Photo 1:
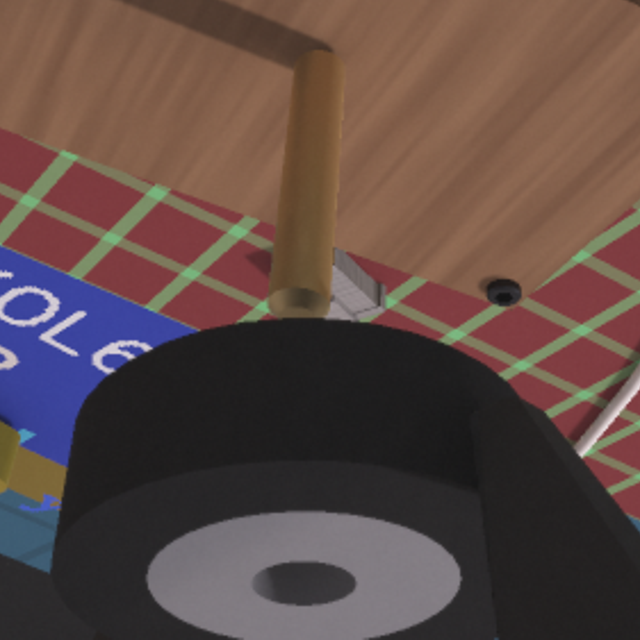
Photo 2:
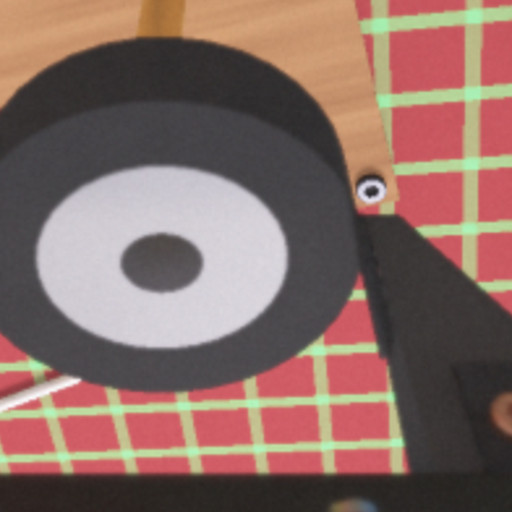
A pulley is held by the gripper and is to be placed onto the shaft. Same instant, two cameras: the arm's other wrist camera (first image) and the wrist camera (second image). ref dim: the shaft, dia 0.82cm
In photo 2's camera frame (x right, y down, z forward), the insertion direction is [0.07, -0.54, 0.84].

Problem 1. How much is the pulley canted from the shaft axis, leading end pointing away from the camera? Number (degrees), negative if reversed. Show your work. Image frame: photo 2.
Leading end at (161, 188)
10 mm back along its center line: (161, 237)
If it were straight, that would be at (156, 234)
The difference has a component of 2.0 px away from the camera
At about 5.72 px/mm, that's 2.0 / 5.72 = 0.3 mm
Its rear end leans asin(0.3 / 10) = 2° that way, so its leading end points toward the camera
So: -2
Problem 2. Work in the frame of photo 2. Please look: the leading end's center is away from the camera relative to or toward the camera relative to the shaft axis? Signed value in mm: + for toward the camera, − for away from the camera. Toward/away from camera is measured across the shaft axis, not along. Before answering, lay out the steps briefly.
Photo 2: leading end at (161, 188), shaft at (147, 118)
Photo 1: leading end at (303, 444), shaft at (297, 317)
Let g be the gap along the axis, d the offset away from photo 2's camera, and s the offset to the right in photo 2
s ≈ 3.4 mm
In photo 2 it looks 9.6 mm out along the axis: 0.56 g + 0.83 d - 0.02 s = 9.6
In photo 1 it looks 13.8 mm out along the axis: 0.85 g + 0.38 d - 0.37 s = 13.8
Solving: g = 17.9 mm, d = -0.4 mm
So: +0.4
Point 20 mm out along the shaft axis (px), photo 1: (283, 470)
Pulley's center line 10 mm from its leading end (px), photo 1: (303, 534)
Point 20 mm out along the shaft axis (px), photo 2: (136, 197)
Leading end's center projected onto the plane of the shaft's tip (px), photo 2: (169, 117)
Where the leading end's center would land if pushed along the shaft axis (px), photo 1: (314, 306)
